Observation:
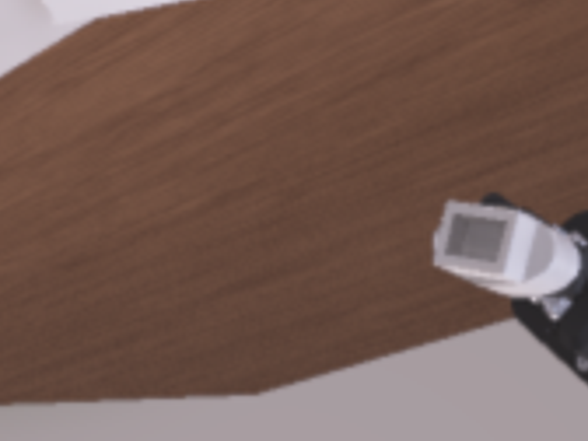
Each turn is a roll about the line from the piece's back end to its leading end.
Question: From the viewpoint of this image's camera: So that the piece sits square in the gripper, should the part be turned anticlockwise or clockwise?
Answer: Clockwise

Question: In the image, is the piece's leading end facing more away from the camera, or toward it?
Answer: Toward

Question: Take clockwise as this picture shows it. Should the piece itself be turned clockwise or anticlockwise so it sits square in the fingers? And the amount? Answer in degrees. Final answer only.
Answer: 27.2° clockwise
